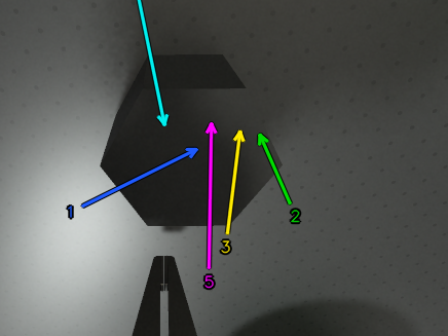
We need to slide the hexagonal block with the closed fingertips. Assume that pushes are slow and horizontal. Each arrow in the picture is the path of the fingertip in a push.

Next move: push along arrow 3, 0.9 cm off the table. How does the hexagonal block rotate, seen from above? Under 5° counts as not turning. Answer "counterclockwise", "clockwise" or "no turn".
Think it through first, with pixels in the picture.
The push goes from (227, 233) to (240, 131).
In the picture, it goes mostly up.
The center of mass is at (186, 136). Projected to the push's height, it's at (185, 125).
The push's line passes right of the center of mass.
Pushing up, right of the center of mass, turns it counterclockwise.
Answer: counterclockwise
